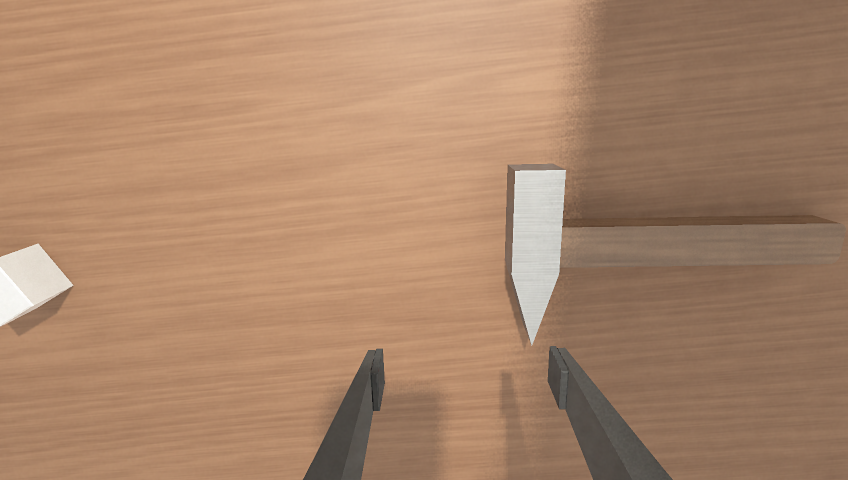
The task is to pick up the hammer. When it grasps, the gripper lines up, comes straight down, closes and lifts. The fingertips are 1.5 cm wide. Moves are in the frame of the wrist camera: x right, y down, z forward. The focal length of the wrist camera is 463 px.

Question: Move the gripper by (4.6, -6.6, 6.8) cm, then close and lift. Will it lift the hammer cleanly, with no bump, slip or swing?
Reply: No.
